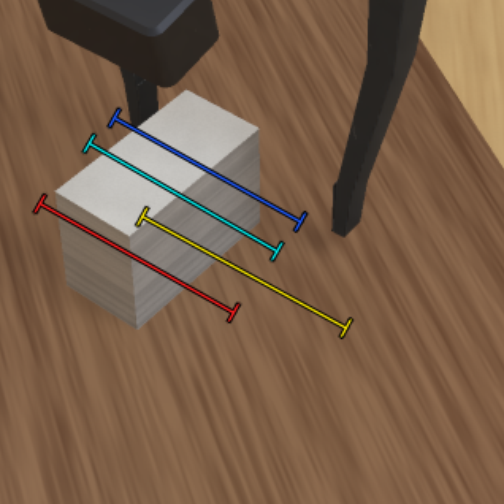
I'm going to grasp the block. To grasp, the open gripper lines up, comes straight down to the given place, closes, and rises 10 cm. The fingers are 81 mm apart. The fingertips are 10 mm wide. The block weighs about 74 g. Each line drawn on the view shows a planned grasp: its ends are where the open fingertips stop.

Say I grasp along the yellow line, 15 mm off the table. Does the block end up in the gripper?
No.
